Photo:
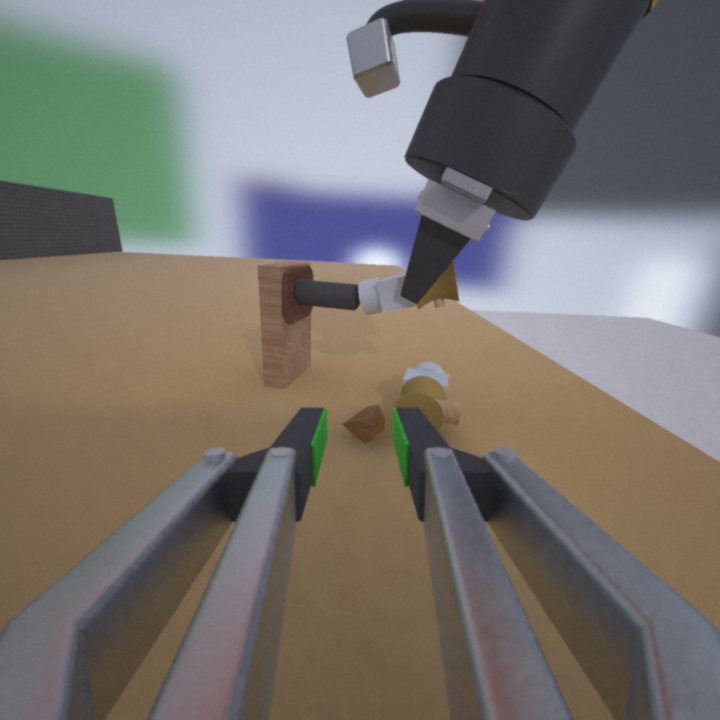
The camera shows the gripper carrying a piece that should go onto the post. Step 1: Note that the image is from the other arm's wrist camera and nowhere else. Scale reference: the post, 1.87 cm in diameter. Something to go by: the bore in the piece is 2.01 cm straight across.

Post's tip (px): [358, 297]
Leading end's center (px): [364, 298]
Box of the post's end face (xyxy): [355, 287, 361, 308]
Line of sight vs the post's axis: 76°
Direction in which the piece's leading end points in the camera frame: [-0.94, 0.14, 0.31]
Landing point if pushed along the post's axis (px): [357, 298]

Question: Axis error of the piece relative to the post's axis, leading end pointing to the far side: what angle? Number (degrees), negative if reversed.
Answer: 3

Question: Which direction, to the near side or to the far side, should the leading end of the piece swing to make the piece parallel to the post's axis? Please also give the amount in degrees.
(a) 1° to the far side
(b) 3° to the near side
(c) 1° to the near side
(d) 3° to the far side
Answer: b

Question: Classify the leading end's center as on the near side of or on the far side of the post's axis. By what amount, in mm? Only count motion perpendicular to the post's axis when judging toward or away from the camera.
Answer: Hard to tell from this view: somewhere between 12.0 mm to the near side and 0.0 mm. I'd look again from closer, or from another side.
